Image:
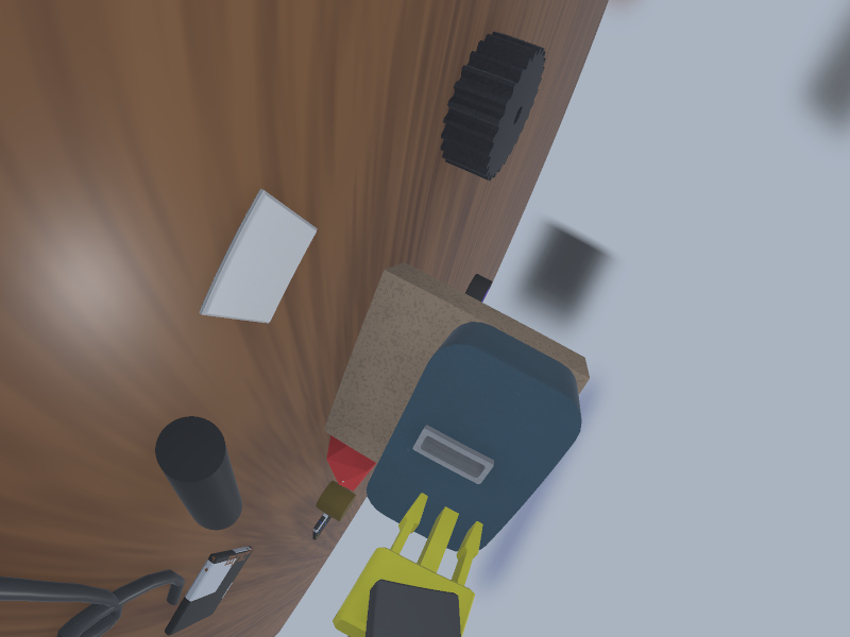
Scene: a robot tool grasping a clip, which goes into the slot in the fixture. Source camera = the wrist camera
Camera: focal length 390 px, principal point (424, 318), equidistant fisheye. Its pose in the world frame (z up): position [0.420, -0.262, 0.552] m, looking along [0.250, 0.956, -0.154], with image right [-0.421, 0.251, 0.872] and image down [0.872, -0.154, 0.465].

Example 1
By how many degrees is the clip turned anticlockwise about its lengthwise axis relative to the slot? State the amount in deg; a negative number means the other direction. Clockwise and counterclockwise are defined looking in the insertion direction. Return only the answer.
0

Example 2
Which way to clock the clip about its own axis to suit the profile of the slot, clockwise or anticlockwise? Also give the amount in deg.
0°

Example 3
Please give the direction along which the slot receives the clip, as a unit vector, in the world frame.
[-0.12, 0.99, 0.00]

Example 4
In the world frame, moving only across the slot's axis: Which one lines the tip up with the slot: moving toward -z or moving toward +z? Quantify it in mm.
5.1 mm -z

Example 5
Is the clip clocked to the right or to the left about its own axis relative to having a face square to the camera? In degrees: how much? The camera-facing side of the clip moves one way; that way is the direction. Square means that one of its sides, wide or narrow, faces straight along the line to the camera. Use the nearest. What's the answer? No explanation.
11° right

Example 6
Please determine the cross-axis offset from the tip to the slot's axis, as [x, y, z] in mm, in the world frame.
[0.4, 0.0, -5.1]

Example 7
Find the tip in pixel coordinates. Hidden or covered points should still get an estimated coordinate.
(448, 514)

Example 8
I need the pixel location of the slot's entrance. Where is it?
(452, 457)

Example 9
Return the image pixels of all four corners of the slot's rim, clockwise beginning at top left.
(426, 434), (486, 466), (477, 479), (419, 448)

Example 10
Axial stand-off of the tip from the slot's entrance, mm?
23.5 mm

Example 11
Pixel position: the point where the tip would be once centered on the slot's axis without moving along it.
(430, 506)

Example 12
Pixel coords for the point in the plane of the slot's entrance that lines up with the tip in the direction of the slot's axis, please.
(467, 464)
